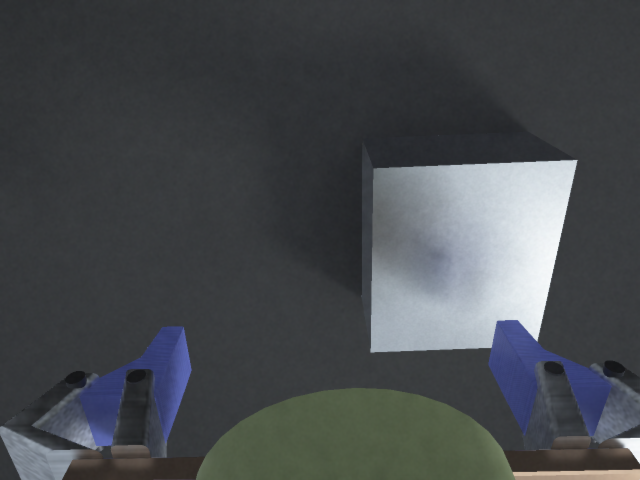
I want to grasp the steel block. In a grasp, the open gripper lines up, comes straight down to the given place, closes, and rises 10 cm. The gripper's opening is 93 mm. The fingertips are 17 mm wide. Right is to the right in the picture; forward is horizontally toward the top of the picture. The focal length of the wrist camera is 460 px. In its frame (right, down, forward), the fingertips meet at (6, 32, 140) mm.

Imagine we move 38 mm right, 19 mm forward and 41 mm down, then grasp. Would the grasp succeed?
Yes.
